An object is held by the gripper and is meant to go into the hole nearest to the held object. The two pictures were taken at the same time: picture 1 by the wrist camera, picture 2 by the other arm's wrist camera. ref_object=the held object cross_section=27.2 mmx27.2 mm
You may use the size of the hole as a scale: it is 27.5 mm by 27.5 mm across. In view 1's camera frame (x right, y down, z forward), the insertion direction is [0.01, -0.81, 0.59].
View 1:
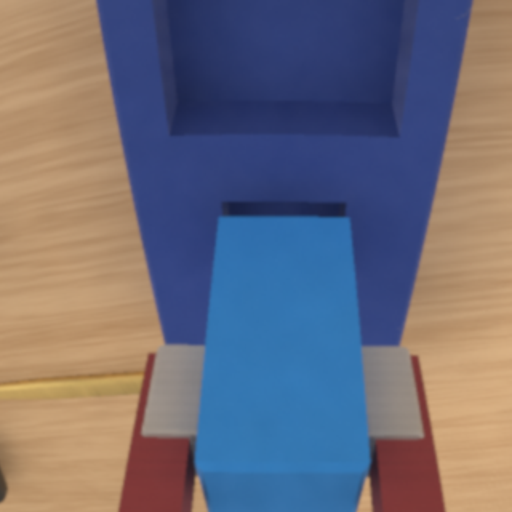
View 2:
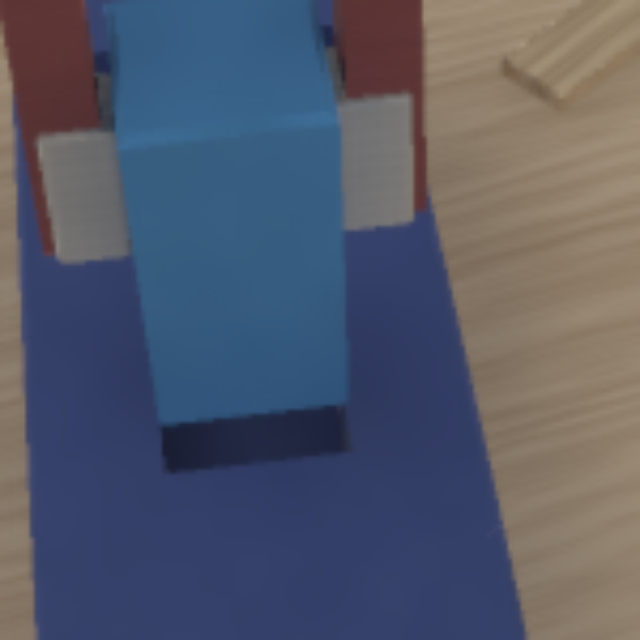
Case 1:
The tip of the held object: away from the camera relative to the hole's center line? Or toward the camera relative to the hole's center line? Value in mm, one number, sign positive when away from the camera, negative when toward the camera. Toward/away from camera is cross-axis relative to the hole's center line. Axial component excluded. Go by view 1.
-2.7

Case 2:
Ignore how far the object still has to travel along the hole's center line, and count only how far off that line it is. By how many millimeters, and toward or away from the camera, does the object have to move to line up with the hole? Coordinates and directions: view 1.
2.7 mm away from the camera.

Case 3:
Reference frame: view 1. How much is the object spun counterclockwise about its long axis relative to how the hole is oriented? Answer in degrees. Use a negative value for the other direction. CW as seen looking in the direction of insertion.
0

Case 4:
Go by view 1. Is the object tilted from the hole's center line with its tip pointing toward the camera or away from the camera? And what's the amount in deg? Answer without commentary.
0°
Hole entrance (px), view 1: [283, 246]
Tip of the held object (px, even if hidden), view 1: [283, 258]
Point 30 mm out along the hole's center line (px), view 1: [282, 349]
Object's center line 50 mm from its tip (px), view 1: [282, 460]
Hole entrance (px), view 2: [248, 388]
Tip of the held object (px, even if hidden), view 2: [244, 346]
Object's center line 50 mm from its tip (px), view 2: [221, 103]
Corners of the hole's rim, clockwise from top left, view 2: [150, 329], [327, 308], [352, 451], [164, 473]
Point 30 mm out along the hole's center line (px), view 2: [236, 256]
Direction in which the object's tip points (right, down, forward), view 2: [0.09, 0.61, 0.79]
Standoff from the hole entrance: 6.8 mm
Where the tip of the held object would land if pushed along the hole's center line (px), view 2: [247, 374]
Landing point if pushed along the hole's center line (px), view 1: [284, 238]
